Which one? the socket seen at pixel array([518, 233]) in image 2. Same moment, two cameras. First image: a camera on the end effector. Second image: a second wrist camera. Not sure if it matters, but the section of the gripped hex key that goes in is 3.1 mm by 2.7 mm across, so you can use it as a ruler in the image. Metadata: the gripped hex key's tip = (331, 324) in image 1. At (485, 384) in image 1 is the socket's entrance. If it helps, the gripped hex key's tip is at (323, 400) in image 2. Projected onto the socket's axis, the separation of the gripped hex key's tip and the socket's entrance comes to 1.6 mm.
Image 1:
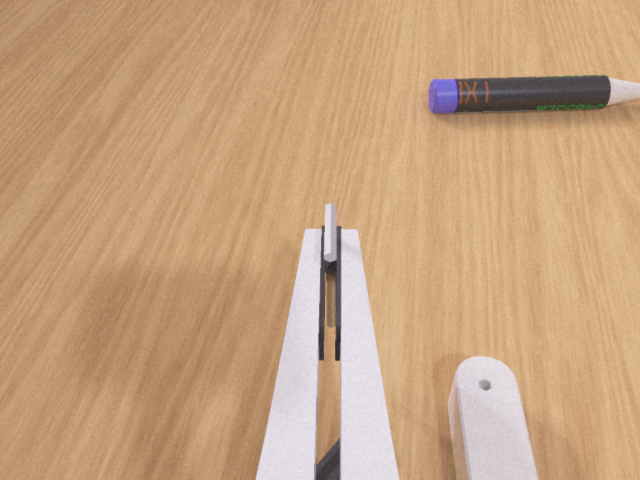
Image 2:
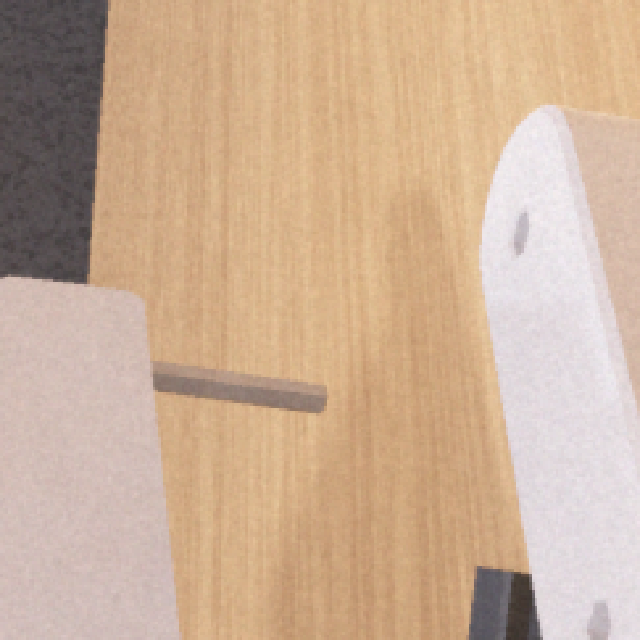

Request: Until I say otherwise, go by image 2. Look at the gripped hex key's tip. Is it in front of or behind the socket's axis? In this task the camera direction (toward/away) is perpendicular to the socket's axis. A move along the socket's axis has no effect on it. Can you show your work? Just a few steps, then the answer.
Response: Image 2: tip at (323, 400), socket at (518, 233)
Image 1: tip at (331, 324), socket at (485, 384)
Let g be the gap along the axis, d the offset away from image 2's camera, and s the offset downward in image 2
s ≈ 16.1 mm
In image 2 it looks 15.1 mm out along the axis: 0.94 g + 0.34 d - 0.02 s = 15.1
In image 1 it looks -44.3 mm across the axis (right is positive): -0.93 d - 0.36 s = -44.3
Solving: g = 1.4 mm, d = 41.4 mm
So: Behind
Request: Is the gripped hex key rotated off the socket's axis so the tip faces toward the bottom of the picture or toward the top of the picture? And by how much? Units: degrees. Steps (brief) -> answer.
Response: Tip at (323, 400)
10 mm back along its center line: (222, 385)
If it were straight, that would be at (223, 384)
The difference has a component of 1.0 px toward the bottom of the picture
At about 10.35 px/mm, that's 1.0 / 10.35 = 0.1 mm
Its tail end leans asin(0.1 / 10) = 1° that way, so its tip points toward the top of the picture
So: 1° up
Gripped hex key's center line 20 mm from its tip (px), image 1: (331, 276)
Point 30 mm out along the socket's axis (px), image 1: (509, 312)
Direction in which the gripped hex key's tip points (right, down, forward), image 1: [0.02, 0.71, 0.70]
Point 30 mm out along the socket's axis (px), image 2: (110, 168)
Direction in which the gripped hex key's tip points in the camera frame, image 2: [0.99, 0.14, 0.06]
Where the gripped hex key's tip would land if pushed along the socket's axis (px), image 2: (340, 402)
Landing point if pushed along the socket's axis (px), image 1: (331, 327)
